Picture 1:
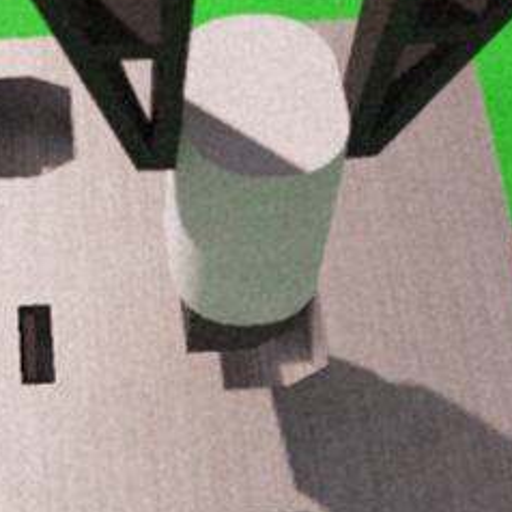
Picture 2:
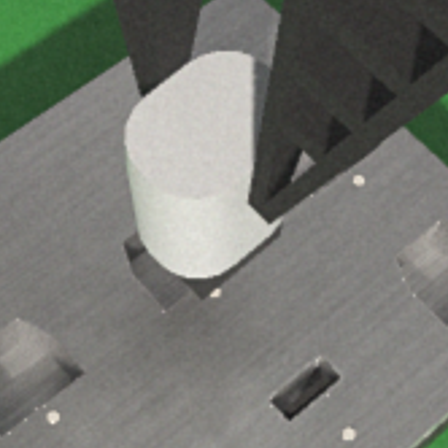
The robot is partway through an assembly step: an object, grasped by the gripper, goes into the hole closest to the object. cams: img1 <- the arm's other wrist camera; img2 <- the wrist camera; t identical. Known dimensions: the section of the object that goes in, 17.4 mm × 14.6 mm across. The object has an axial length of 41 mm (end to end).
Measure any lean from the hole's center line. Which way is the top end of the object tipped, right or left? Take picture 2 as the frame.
It's tipped left.
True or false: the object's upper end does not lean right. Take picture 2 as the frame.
true
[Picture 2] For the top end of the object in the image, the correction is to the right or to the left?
right
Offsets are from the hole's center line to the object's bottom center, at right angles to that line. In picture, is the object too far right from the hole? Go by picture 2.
Yes
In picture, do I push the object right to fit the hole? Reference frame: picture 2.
No
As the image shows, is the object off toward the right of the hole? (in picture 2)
Yes
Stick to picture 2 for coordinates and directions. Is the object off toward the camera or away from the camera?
toward the camera
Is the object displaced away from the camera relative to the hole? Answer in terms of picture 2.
No
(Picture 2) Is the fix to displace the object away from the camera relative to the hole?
Yes
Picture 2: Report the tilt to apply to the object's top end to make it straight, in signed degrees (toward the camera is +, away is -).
-6°
